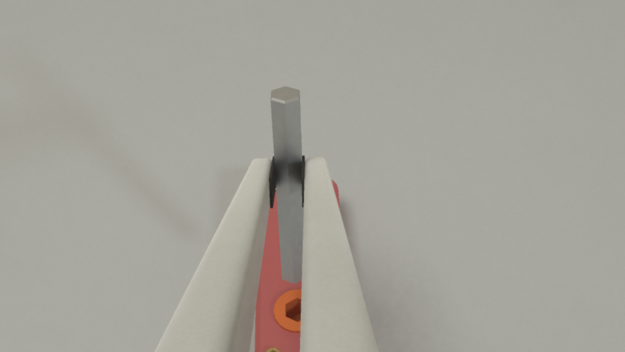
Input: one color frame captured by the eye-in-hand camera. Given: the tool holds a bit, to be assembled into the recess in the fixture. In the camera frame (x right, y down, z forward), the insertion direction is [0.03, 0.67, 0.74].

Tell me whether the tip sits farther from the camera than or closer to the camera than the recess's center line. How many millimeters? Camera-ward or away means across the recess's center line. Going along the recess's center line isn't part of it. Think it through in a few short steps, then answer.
Tip at (294, 274), recess at (297, 309)
Gap along the axis ≈ 12.4 mm
Pushed straight in, it lands at (296, 298)
Its miss has a component of 11.6 px farther from the camera
Scale that way ≈ 2.92 px/mm
Offset = 11.6 / 2.92 = 4.0 mm
Answer: farther, 4.0 mm
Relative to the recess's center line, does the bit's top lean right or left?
right
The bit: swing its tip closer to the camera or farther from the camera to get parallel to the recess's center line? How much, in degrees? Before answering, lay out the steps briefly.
If it were straight, the bit would be seen about 34° from end-on
It's seen about 45° from end-on
Its top leans 45 - 34 = 11° farther from the camera, so its tip points closer to the camera
Answer: farther, 11°
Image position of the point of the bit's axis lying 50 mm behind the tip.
(286, 129)
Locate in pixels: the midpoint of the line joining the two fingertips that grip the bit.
(289, 169)
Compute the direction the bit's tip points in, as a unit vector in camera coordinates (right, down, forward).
[0.02, 0.80, 0.61]
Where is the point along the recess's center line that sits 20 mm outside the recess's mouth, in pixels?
(294, 271)
